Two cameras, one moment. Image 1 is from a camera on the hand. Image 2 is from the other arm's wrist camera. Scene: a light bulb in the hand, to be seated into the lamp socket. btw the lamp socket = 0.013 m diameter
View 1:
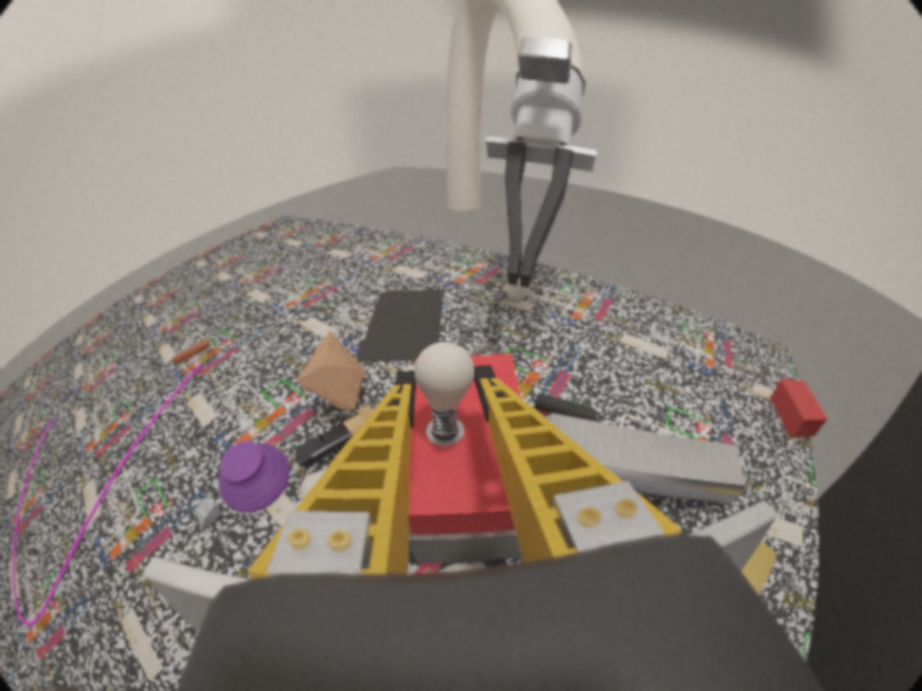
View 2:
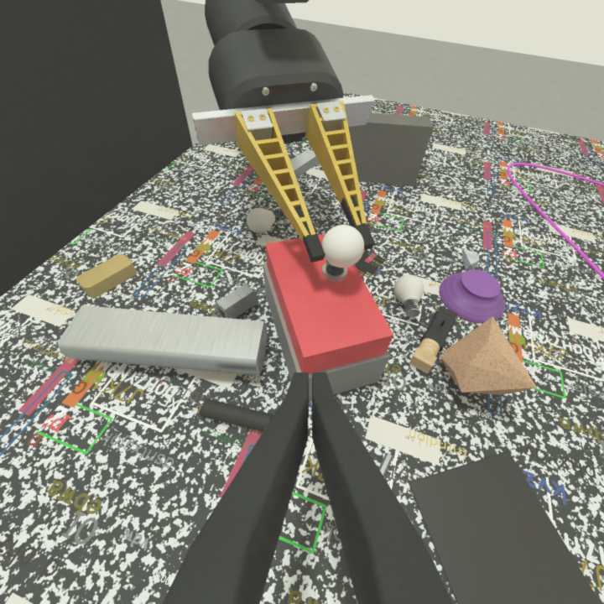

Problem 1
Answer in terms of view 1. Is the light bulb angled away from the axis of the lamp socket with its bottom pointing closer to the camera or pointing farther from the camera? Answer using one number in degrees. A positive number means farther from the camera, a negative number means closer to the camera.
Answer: -32
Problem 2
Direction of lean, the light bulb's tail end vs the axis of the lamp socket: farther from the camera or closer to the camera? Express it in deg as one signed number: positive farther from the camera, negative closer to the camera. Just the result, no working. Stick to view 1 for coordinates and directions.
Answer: +32
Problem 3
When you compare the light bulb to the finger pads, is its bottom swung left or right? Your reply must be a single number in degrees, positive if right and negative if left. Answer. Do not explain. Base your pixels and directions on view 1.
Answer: -4
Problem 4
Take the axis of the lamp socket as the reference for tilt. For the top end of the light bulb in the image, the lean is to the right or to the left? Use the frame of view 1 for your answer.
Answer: right
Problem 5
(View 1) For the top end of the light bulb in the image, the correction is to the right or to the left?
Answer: left
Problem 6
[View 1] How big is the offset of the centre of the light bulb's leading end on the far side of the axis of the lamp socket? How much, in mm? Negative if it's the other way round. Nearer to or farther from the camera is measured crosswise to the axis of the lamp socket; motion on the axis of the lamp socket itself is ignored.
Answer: -5.3
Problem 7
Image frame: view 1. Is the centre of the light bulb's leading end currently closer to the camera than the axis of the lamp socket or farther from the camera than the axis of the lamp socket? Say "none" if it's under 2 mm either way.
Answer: Closer
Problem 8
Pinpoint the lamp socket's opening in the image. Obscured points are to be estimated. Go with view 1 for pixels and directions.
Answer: [445, 430]
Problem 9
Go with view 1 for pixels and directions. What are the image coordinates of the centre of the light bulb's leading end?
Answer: [444, 431]
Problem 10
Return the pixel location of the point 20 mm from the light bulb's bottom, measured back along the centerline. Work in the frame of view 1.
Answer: [444, 388]
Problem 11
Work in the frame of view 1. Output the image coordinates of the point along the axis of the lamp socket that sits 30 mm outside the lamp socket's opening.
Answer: [440, 385]
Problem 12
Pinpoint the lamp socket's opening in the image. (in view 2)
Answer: [334, 269]
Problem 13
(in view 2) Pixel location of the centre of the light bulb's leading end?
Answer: [333, 257]
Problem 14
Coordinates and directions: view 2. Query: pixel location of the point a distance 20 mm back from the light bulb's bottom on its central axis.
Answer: [340, 249]
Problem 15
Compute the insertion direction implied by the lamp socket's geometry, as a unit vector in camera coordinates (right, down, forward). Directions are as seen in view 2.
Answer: [-0.06, 0.64, 0.77]
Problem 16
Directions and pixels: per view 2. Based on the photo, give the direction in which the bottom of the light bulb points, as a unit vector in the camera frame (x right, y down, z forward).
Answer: [-0.16, 0.14, 0.98]
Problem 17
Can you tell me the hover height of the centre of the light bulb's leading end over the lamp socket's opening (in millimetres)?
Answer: 6.1
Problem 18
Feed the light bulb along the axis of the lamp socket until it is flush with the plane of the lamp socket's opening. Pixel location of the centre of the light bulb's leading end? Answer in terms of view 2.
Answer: [332, 264]
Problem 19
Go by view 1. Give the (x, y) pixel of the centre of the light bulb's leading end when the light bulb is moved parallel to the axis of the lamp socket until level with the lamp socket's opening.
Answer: [445, 439]
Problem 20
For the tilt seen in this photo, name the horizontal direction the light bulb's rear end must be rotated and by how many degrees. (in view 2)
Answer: Left, 11°
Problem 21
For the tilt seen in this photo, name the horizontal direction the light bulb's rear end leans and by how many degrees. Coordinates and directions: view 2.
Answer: Right, 11°
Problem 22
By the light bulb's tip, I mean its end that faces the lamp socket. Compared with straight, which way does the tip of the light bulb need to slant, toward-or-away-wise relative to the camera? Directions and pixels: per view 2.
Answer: Toward the camera
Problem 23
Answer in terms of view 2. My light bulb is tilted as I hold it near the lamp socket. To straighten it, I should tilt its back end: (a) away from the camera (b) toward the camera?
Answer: a
